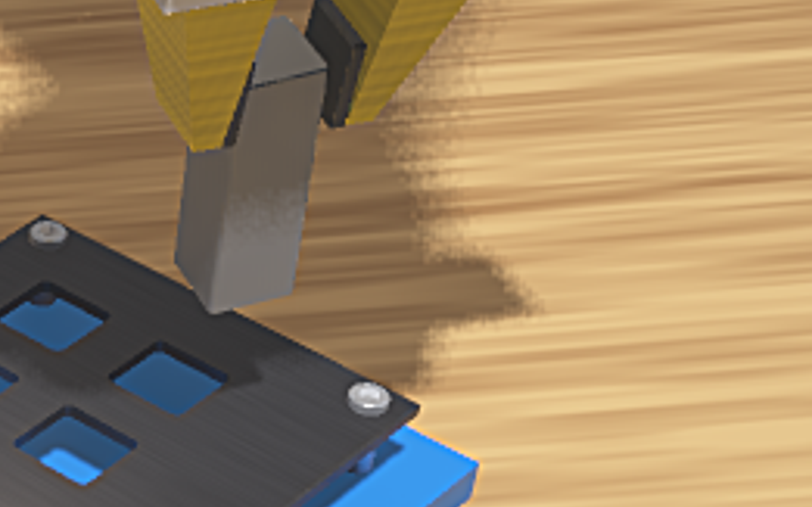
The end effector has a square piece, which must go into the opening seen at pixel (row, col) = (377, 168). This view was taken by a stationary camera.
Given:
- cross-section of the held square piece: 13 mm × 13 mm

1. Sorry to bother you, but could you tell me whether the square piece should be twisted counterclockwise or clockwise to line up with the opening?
Counterclockwise
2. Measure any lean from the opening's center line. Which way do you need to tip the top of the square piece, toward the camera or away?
away
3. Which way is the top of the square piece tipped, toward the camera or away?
toward
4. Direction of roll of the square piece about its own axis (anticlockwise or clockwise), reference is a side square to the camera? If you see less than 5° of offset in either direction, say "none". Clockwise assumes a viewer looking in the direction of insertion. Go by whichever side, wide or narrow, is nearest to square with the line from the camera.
anticlockwise
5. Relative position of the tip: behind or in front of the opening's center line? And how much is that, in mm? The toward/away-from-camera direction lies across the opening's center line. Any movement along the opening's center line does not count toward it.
in front, 3.8 mm
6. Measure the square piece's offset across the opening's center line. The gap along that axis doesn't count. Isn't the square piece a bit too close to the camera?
Yes
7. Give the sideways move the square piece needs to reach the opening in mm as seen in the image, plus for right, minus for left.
-6.8 mm
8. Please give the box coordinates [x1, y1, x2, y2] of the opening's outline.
[104, 338, 232, 417]
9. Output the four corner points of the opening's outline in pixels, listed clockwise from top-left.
[104, 377], [159, 338], [232, 377], [177, 417]
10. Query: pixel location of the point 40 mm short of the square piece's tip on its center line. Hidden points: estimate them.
[263, 55]
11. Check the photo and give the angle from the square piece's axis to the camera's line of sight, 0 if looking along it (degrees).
48°
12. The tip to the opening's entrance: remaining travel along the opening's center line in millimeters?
22.6 mm
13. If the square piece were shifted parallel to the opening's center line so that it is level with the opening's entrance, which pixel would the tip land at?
[212, 399]
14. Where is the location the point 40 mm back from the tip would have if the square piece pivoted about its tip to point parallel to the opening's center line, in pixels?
[271, 38]
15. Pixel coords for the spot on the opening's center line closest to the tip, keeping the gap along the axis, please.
[186, 256]
